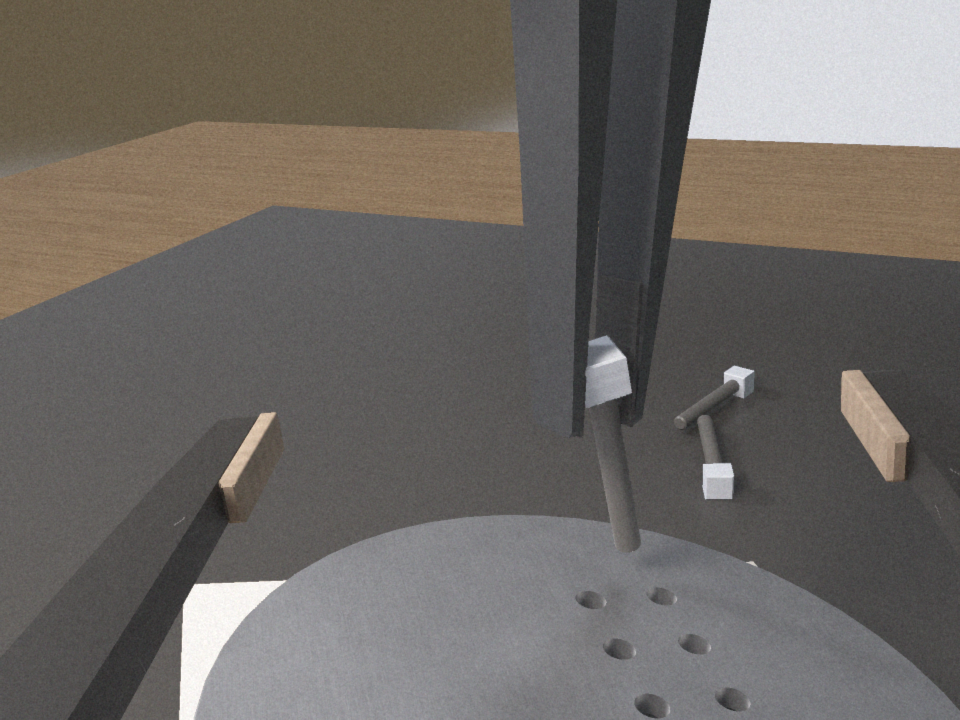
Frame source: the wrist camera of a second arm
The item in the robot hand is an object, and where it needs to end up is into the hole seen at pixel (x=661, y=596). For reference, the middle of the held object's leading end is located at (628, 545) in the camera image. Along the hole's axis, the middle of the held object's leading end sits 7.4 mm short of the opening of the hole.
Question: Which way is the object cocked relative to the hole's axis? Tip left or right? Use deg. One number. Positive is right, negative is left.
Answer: 15
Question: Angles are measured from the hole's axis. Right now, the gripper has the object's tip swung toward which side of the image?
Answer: Right
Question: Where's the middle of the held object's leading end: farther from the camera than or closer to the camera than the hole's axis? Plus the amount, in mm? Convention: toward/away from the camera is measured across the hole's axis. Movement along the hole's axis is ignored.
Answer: Farther, 7.3 mm
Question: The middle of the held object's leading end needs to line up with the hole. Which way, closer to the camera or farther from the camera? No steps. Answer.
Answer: Closer
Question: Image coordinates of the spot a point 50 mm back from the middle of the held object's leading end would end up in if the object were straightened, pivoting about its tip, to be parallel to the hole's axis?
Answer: (665, 359)
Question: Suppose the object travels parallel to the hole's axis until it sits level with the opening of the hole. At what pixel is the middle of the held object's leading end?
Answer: (623, 570)
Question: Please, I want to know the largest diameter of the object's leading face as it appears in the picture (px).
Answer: 21 px
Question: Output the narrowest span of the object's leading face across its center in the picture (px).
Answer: 14 px
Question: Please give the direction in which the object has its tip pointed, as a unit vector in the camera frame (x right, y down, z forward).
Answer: [0.21, 0.84, 0.51]
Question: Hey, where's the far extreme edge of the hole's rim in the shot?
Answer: (663, 588)
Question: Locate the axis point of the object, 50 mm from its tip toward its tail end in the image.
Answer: (598, 379)
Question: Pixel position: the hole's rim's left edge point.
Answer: (646, 592)
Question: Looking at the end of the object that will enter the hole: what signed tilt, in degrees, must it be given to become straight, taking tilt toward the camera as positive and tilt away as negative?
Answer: 15°
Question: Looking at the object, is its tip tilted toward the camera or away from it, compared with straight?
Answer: away
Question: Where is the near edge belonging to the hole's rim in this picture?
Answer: (660, 604)
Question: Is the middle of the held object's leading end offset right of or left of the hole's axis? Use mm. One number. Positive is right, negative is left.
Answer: -10.3
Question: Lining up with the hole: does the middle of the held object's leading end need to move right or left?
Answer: Right
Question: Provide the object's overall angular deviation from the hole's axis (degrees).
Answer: 21 degrees
